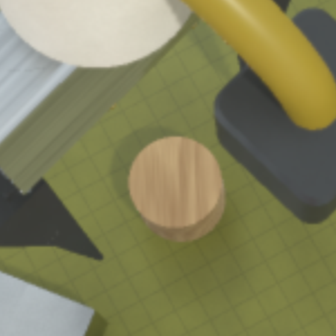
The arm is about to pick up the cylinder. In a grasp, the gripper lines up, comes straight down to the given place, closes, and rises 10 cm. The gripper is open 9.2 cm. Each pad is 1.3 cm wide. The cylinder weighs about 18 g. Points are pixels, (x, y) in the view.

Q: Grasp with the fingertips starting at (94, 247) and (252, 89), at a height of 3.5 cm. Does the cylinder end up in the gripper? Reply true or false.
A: false
